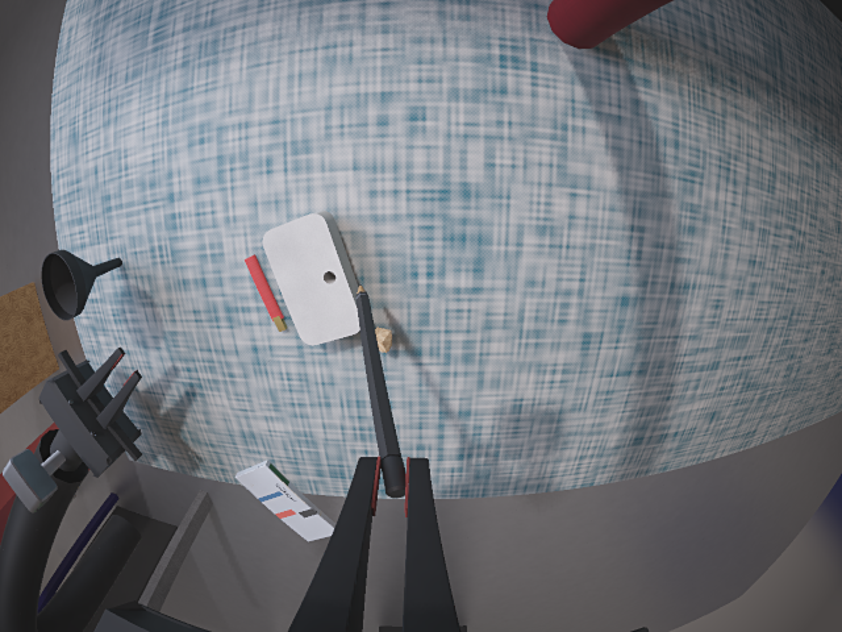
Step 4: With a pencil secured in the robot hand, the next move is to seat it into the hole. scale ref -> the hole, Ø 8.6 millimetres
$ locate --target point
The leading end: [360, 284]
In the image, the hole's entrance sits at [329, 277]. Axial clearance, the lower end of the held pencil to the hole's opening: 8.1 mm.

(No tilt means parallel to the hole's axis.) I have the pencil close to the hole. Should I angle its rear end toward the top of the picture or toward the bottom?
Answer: Top
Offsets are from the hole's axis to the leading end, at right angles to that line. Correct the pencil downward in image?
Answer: No
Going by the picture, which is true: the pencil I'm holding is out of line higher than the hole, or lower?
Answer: lower
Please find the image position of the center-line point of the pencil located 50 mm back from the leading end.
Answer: [367, 332]
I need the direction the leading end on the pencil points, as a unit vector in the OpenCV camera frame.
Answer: [-0.21, -0.55, 0.80]
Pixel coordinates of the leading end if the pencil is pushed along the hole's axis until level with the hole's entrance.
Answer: [362, 281]
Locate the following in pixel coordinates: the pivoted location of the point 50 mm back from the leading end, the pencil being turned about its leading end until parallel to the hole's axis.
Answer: [344, 312]
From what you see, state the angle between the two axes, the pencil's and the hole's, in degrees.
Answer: 18 degrees
